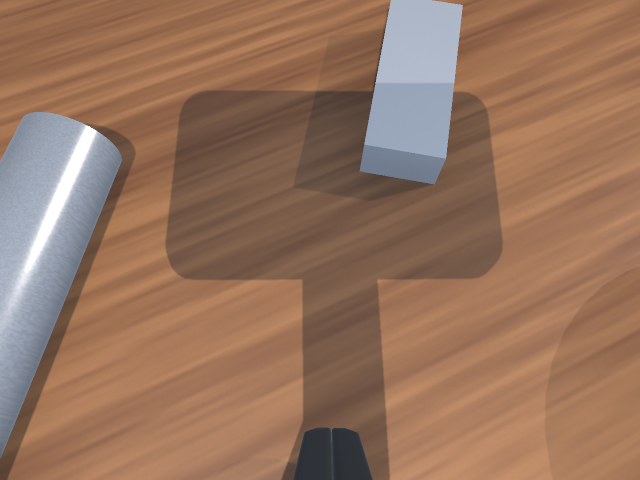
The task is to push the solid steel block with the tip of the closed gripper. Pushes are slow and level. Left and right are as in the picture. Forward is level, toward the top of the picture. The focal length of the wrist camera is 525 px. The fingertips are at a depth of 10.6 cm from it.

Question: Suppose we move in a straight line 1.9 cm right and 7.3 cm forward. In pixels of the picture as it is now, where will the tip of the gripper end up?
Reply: (400, 139)

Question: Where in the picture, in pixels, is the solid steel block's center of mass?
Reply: (412, 85)

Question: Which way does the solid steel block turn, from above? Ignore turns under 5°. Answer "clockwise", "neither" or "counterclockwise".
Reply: neither

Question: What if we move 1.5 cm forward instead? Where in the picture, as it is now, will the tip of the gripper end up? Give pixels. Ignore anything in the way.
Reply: (330, 363)

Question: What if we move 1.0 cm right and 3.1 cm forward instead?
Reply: (372, 295)
